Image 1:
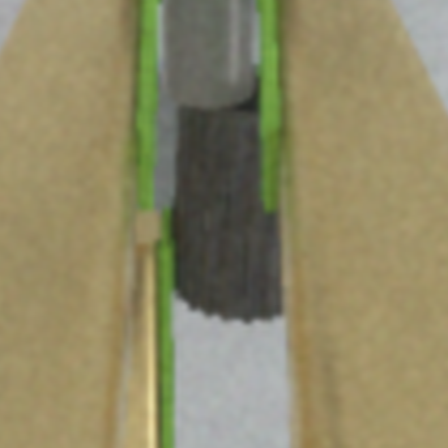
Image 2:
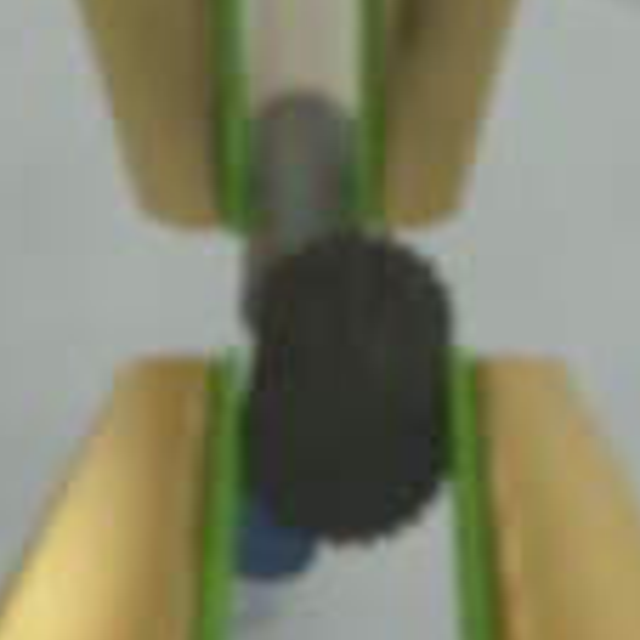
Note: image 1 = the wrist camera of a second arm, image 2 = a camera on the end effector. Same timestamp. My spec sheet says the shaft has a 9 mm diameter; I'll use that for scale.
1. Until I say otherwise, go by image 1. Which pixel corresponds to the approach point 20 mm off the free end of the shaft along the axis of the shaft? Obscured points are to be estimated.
(208, 258)

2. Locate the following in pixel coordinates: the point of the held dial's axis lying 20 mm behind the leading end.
(244, 272)

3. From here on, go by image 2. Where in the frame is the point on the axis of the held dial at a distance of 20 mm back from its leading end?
(343, 447)

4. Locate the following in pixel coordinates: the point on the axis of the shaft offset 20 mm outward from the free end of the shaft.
(291, 458)

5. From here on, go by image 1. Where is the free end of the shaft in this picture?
(208, 86)

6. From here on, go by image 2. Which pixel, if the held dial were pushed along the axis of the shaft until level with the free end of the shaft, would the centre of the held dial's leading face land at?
(356, 309)

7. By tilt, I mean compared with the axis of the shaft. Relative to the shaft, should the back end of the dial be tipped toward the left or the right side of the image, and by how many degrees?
Toward the right side, 2.7 degrees

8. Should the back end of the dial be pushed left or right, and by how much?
Right, 2.7°

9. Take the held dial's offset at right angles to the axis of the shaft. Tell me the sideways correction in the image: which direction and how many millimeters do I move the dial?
Left, 4.6 mm

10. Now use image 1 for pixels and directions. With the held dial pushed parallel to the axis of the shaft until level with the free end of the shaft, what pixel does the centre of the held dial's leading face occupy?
(255, 85)

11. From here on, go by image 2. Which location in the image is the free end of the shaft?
(296, 308)

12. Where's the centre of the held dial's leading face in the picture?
(356, 315)

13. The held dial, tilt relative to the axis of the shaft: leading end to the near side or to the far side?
far side

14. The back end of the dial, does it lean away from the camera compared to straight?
No

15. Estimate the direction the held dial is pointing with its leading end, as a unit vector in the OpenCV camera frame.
[0.05, -0.49, 0.87]

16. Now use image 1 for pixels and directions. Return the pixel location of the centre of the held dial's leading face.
(255, 93)

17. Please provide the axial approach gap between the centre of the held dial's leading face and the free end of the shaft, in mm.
0.8 mm
